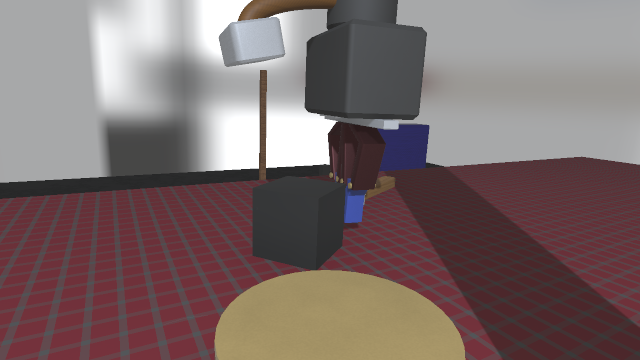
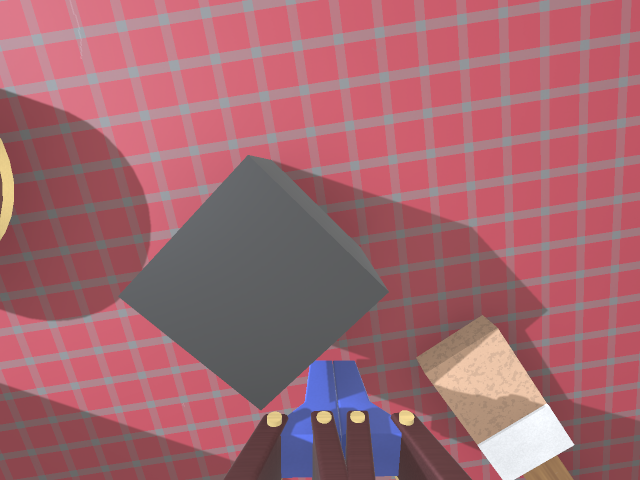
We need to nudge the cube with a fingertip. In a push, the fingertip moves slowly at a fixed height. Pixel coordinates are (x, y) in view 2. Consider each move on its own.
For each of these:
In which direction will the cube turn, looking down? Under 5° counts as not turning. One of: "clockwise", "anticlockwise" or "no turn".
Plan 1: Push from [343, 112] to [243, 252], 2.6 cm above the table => anticlockwise
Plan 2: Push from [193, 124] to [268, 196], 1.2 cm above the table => clockwise
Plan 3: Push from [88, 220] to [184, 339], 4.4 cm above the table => anticlockwise
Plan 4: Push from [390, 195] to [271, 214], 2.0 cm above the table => anticlockwise
